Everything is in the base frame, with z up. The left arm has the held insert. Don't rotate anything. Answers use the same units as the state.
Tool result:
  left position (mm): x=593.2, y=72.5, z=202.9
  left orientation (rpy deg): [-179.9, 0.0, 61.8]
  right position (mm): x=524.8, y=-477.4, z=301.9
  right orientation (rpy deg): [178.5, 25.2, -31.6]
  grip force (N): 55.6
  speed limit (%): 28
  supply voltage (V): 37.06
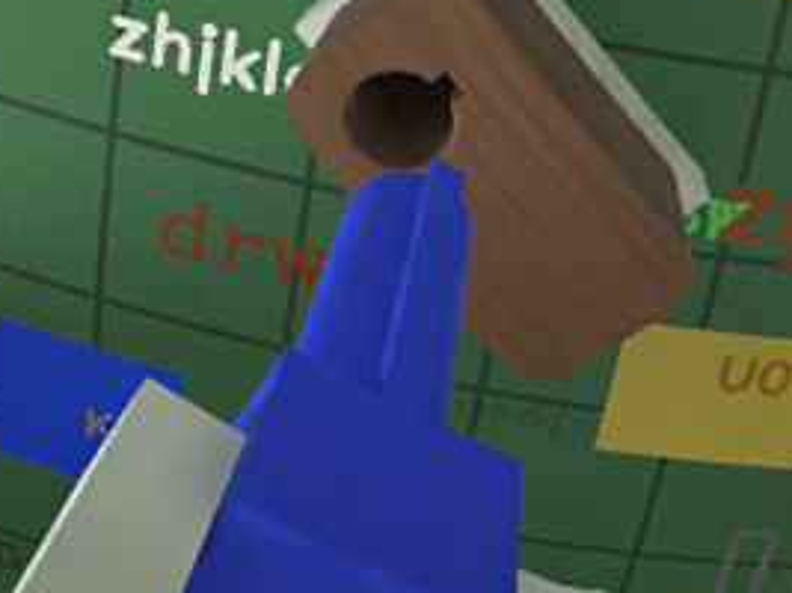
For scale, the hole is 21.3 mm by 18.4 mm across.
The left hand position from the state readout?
x=593.2, y=72.5, z=202.9
